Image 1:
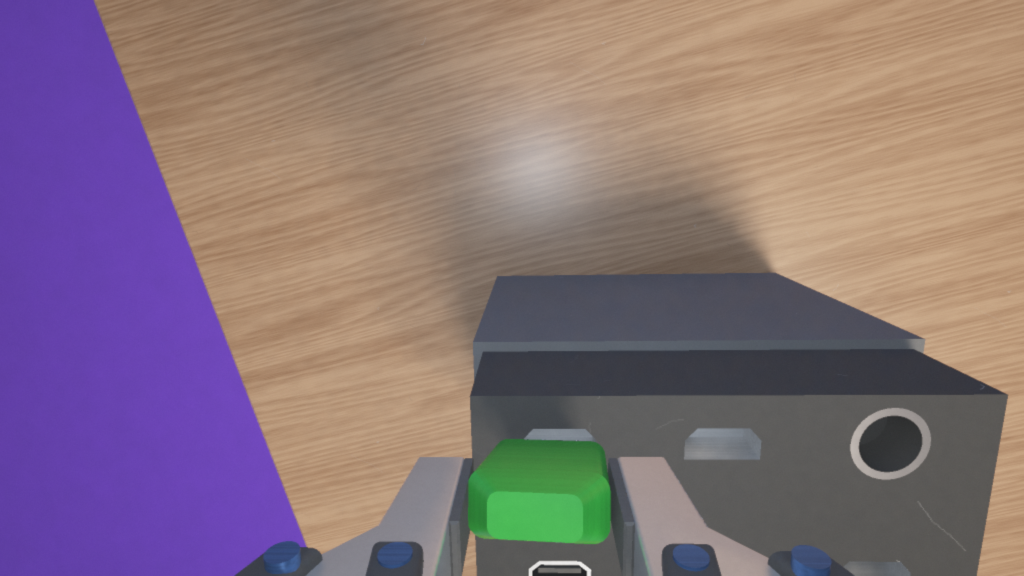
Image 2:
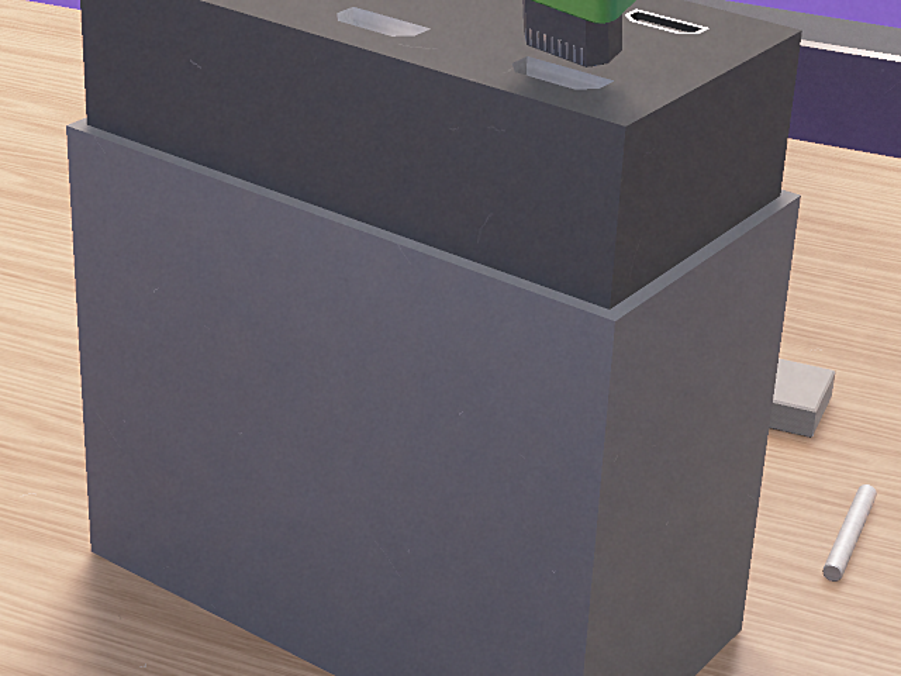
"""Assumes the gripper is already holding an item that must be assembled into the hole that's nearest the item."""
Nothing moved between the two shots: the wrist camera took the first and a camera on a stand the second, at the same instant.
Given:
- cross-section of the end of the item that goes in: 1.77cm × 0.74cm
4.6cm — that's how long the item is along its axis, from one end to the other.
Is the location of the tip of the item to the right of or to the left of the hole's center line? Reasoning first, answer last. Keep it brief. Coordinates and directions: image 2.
Tip at (568, 46), hole at (557, 74)
Gap along the axis ≈ 5.6 mm
Pushed straight in, it lands at (566, 76)
Its miss has a component of 8.5 px to the right
Scale that way ≈ 5.68 px/mm
Offset = 8.5 / 5.68 = 1.5 mm
So: Right

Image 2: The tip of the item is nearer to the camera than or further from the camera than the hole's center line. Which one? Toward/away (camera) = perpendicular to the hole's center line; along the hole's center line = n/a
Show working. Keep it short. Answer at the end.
Image 2: tip at (568, 46), hole at (557, 74)
Image 1: tip at (552, 455), hole at (559, 444)
Let g be the gap along the axis, d the offset away from image 2's camera, and s the offset to the right in image 2
s ≈ 1.5 mm
In image 2 it looks 5.0 mm out along the axis: 0.94 g + 0.35 d = 5.0
In image 1 it looks 2.6 mm out along the axis: 0.46 g + 0.78 d + 0.41 s = 2.6
Solving: g = 5.6 mm, d = -0.8 mm
So: Nearer

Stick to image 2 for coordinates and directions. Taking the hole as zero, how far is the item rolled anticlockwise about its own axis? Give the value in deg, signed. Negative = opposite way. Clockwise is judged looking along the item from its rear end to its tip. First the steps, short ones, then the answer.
Across its tip, its midline runs from (526, 30) to (611, 62)
Matched to the hole, that would run from (526, 30) to (611, 62)
So it's rolled about 0°
So: 0

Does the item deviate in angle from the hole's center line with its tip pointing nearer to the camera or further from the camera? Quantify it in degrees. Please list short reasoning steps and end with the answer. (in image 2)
If it were straight, the item would be seen about 70° from end-on
It's seen about 53° from end-on
Its rear end leans 70 - 53 = 17° nearer to the camera, so its tip points further from the camera
So: Further, 17 deg

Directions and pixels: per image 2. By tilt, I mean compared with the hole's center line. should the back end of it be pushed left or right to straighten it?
right

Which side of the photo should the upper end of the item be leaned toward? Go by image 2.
The right.
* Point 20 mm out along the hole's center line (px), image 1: (562, 488)
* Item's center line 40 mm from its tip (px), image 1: (538, 504)
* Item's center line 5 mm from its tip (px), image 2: (567, 22)
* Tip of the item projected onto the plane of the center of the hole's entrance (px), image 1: (552, 444)
